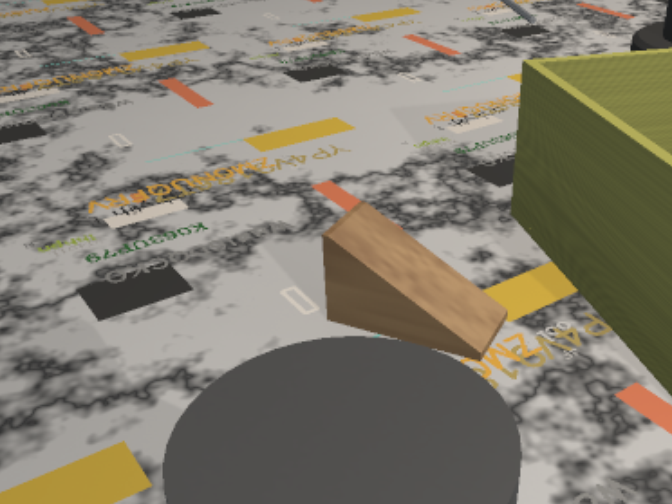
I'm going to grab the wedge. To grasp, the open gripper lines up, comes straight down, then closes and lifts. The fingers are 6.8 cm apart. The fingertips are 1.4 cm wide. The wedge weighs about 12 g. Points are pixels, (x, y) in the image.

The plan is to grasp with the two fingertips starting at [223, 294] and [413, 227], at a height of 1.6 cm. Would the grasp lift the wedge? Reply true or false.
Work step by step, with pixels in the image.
Way in: clear.
The fingers overlap it by 1.4 cm from their tips.
They meet a corner or a slope.
That's too steep for friction to hold.
Answer: false
